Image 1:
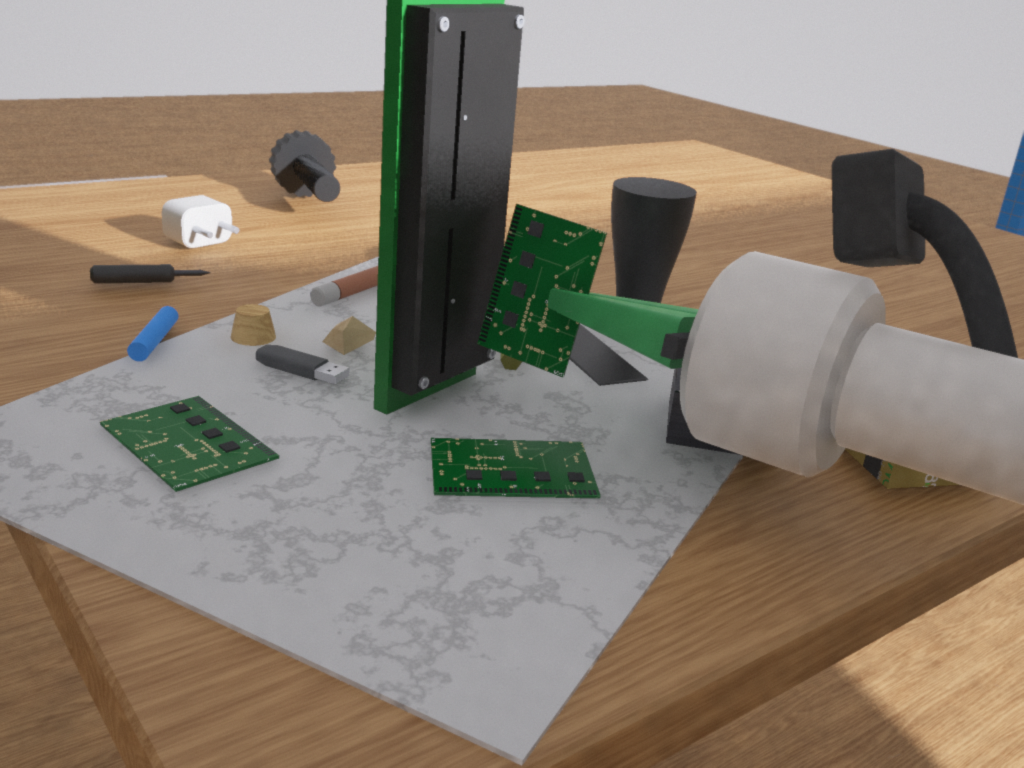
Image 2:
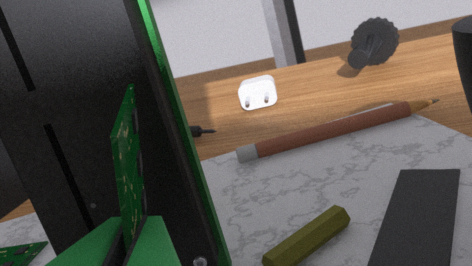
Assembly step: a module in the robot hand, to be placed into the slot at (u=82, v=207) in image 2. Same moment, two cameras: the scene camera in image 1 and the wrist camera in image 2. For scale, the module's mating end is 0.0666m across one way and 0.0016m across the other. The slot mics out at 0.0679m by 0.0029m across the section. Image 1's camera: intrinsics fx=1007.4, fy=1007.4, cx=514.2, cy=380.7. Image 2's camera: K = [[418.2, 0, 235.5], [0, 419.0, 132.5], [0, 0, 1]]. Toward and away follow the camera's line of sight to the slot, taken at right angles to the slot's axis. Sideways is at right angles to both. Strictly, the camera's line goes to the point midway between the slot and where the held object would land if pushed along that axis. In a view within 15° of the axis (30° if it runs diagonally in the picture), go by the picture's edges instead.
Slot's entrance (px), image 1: [446, 303]
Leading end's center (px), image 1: [496, 274]
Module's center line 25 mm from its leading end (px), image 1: [544, 292]
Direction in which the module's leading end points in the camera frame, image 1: [-0.86, -0.35, 0.38]
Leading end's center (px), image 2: [141, 176]
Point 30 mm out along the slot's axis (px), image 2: [49, 255]
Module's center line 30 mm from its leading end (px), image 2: [134, 225]
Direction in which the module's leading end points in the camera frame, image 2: [-0.14, -0.36, 0.92]
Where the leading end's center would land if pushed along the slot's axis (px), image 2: [144, 169]
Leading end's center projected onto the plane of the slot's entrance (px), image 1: [486, 271]
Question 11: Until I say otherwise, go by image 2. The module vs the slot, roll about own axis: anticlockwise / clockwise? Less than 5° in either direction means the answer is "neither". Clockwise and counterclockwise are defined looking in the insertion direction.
Clockwise
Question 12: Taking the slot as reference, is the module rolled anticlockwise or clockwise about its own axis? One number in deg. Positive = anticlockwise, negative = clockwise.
-13.8
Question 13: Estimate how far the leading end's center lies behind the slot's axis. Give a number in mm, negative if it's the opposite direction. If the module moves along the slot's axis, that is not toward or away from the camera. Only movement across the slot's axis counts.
-26
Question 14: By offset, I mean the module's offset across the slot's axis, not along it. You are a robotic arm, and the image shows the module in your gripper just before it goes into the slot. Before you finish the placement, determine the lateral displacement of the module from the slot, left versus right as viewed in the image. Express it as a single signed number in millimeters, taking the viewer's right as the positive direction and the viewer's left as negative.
+12 mm
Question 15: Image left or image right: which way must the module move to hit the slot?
Image left
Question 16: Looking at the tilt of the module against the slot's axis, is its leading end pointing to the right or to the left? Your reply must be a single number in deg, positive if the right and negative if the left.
-8.2
